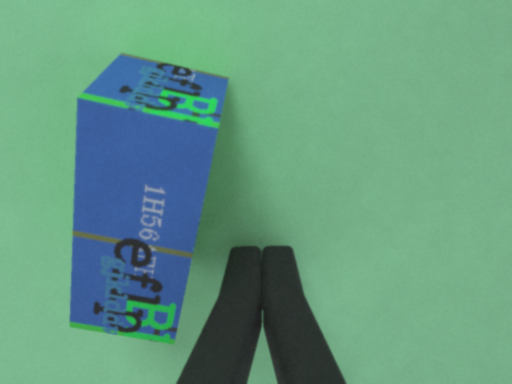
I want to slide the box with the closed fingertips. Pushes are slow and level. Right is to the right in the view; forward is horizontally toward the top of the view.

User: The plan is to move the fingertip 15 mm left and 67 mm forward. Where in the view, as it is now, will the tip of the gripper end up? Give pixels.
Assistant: (199, 38)

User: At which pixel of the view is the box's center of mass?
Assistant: (148, 203)

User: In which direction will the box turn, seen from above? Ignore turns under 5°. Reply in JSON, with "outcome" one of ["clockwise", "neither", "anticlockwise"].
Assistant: {"outcome": "anticlockwise"}
